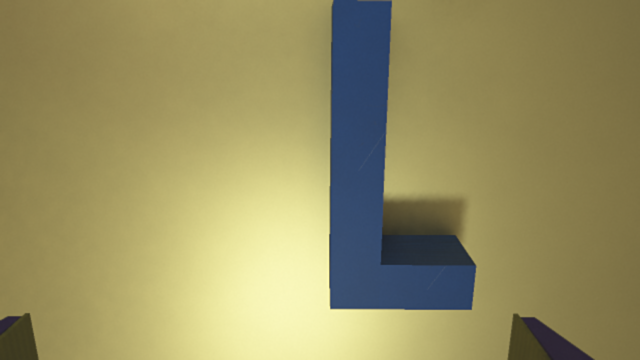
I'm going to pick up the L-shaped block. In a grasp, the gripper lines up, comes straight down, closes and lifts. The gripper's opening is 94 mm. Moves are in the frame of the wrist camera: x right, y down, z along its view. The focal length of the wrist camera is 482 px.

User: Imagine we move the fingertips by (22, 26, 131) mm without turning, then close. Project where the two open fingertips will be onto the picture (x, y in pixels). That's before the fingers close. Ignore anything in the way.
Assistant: (247, 307) and (446, 307)

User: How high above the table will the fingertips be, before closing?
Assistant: 9 mm

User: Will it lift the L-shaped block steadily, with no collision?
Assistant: No

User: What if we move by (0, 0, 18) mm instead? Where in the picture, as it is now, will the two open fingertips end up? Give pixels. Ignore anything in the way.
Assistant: (81, 323) and (478, 323)

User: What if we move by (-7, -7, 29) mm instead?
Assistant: (76, 284) and (438, 284)
